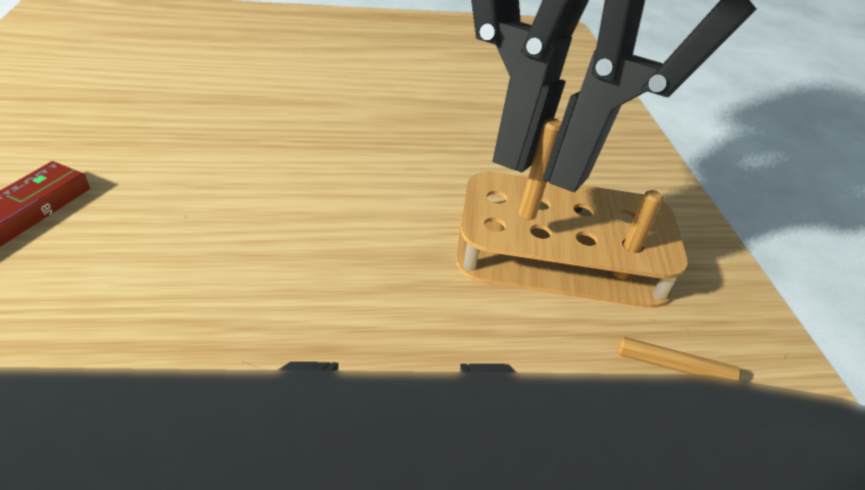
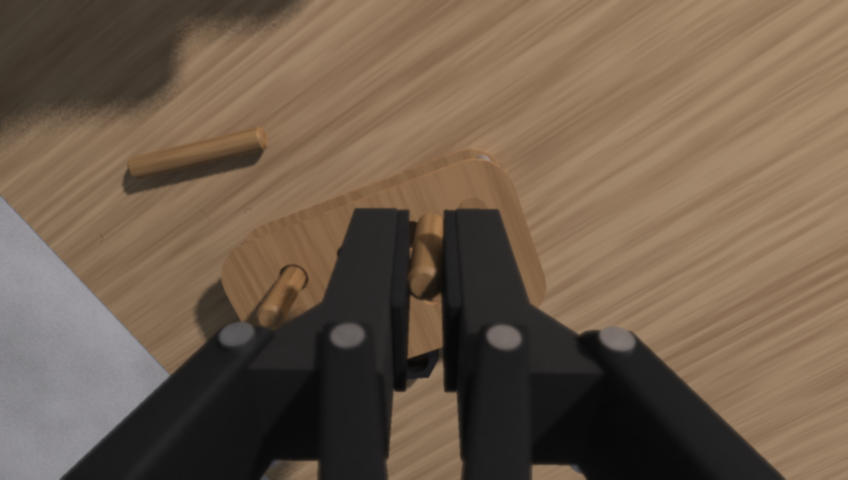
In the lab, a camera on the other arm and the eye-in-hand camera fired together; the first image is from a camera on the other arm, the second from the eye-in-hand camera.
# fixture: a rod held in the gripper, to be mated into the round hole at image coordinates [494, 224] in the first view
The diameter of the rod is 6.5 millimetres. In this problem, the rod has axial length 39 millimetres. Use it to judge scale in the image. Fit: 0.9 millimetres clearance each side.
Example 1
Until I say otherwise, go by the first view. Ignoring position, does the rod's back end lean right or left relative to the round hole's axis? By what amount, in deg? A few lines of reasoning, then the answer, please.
Leading end at (526, 215)
30 mm back along its center line: (547, 146)
If it were straight, that would be at (545, 144)
The difference has a component of 2.5 px right
At about 3.14 px/mm, that's 2.5 / 3.14 = 0.8 mm
Its back end leans asin(0.8 / 30) = 2° that way, so its leading end points left
So: 2° right
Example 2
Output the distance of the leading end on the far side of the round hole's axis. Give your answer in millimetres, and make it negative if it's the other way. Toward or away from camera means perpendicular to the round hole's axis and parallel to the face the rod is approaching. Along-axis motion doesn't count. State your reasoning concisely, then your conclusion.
The first view: leading end at (526, 215), round hole at (494, 224)
The second view: leading end at (430, 224), round hole at (472, 213)
Let g be the gap along the axis, d the offset away from the first view's camera, and s the offset to the right in the first view
s ≈ 10.5 mm
In the first view it looks 5.3 mm out along the axis: 0.78 g + 0.63 d - 0.02 s = 5.3
In the second view it looks -0.1 mm out along the axis: 0.29 g + 0.96 d - 0.04 s = -0.1
Solving: g = 9.0 mm, d = -2.4 mm
So: -2.4
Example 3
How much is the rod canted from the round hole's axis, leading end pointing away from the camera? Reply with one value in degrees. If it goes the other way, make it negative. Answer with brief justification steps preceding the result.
If it were straight, the rod would be seen about 52° from end-on
It's seen about 50° from end-on
Its back end leans 52 - 50 = 2° closer to the camera, so its leading end points farther from the camera
So: 2
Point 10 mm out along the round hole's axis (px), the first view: (499, 203)
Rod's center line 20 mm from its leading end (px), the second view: (427, 250)
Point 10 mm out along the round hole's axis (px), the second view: (475, 224)
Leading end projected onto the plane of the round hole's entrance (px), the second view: (430, 214)
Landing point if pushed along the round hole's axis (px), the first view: (522, 234)
